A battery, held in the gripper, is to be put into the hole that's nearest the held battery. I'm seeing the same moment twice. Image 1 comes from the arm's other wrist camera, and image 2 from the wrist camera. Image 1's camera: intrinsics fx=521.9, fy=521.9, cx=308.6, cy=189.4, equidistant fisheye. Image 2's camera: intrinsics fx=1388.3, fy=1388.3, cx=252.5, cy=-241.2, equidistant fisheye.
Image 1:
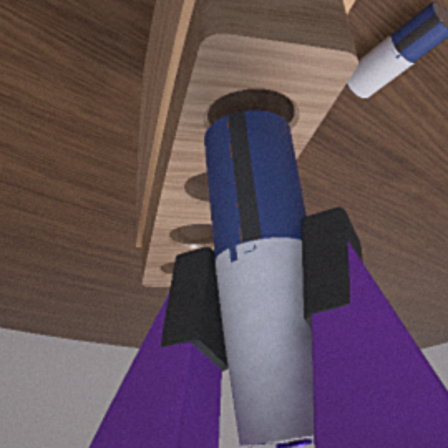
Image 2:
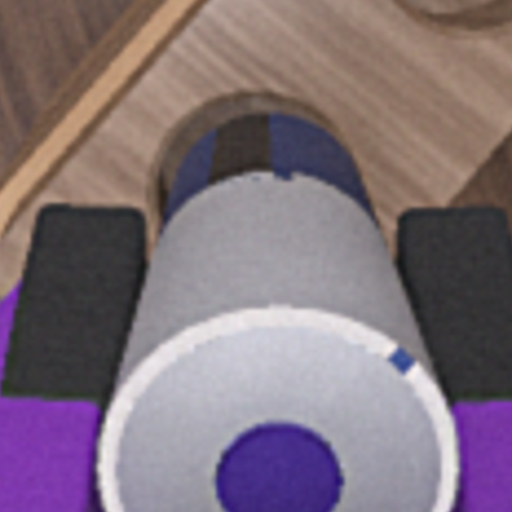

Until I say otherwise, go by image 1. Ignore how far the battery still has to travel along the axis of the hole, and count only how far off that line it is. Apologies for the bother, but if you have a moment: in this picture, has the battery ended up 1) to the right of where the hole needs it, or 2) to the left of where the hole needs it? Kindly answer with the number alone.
2
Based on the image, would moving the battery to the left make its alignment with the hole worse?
Yes
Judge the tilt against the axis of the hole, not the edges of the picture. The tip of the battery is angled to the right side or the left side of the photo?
It is angled to the left side.
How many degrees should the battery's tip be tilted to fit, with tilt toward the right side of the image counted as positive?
3°
